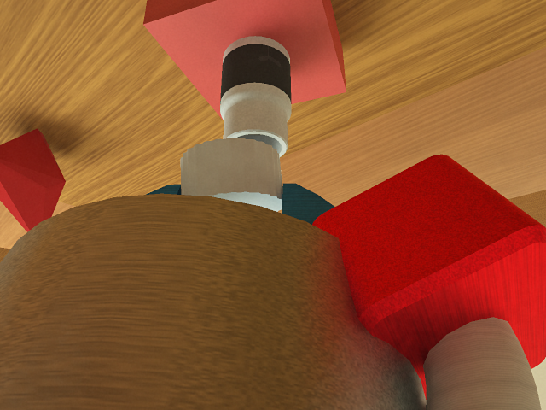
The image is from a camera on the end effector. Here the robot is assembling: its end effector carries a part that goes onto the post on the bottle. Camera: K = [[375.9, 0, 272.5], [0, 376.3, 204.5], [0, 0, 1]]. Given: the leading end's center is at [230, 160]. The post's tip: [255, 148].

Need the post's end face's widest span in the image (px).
62 px
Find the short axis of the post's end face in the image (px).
32 px
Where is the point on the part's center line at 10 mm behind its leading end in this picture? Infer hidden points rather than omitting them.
[232, 190]
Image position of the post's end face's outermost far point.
[254, 162]
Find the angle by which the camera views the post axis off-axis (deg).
60°
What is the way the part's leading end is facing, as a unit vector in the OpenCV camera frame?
[-0.09, -0.95, 0.29]
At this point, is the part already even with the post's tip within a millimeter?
No
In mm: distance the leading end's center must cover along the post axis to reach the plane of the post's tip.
15.8 mm
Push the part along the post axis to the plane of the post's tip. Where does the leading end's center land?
[232, 118]
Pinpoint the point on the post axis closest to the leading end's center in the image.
[254, 186]
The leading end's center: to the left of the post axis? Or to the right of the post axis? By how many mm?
Left, 8.4 mm
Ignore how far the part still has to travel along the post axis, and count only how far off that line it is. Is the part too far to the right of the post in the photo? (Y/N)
N
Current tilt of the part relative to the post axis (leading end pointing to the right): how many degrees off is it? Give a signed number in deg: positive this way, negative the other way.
-5
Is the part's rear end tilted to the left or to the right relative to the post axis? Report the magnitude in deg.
Right, 5°
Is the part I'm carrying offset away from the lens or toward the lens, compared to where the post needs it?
It's offset toward the lens.
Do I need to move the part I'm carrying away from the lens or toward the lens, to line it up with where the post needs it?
I need to move it away from the lens.
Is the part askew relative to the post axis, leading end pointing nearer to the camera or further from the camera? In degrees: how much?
Nearer, 4°
